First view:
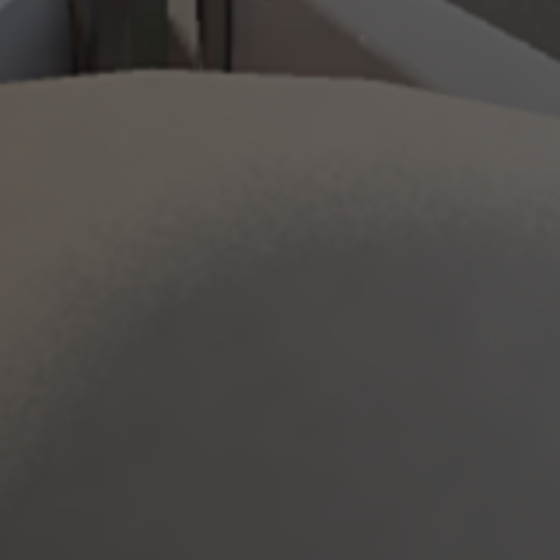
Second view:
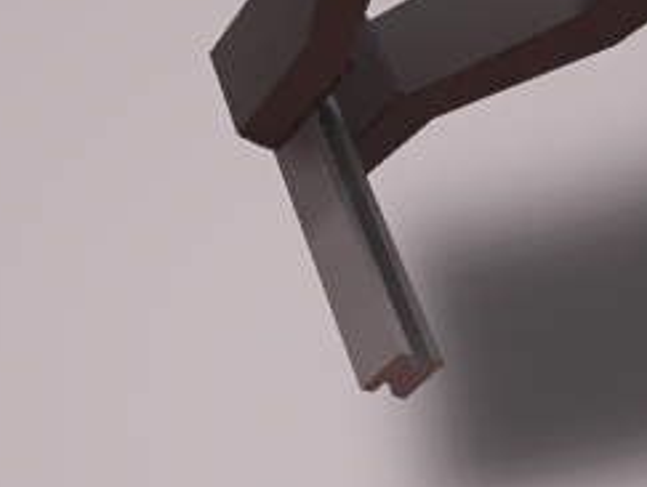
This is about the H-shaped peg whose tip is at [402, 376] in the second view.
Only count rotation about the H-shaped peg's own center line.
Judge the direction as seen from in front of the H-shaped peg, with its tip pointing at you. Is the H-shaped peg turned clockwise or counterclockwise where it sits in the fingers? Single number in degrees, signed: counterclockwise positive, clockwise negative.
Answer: 4

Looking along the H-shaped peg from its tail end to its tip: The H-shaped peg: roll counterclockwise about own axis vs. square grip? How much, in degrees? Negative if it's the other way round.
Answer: -4

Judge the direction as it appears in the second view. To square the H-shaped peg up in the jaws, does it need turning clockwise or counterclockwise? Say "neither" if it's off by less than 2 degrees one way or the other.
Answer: Clockwise
